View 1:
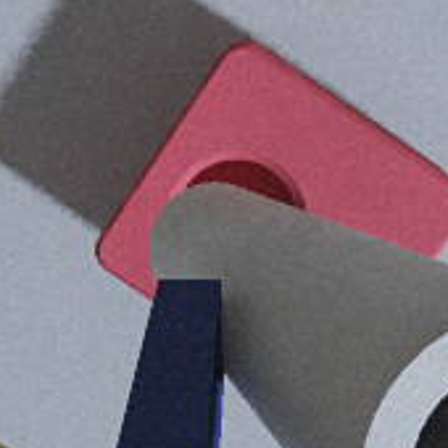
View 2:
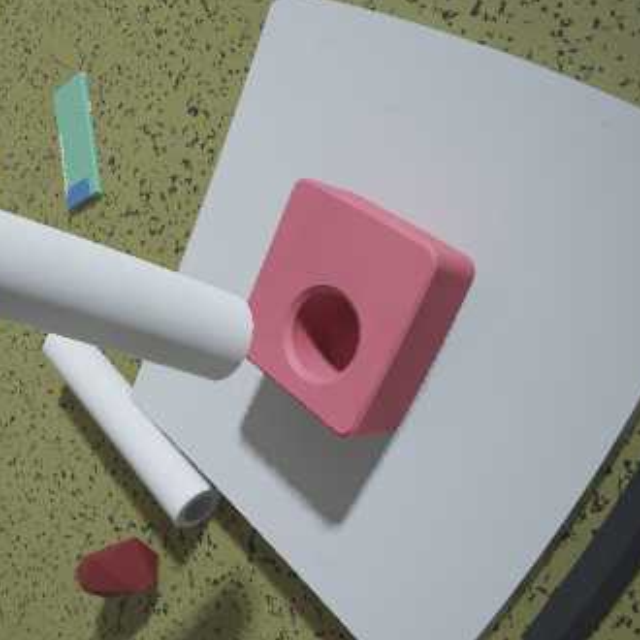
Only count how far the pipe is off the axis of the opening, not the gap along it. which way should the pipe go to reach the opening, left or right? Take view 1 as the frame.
right
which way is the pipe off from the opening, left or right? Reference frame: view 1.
left
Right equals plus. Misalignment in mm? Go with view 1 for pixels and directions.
-2.2 mm
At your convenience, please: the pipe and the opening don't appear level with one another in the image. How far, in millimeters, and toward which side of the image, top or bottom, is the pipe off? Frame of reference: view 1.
Toward the top, 2.9 mm
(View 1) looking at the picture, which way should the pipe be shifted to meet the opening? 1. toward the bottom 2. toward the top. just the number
1
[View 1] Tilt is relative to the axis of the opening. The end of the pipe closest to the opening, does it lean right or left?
It leans left.
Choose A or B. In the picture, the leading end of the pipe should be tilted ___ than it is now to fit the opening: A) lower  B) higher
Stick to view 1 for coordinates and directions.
B
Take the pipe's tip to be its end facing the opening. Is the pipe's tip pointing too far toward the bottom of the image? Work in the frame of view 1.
Yes
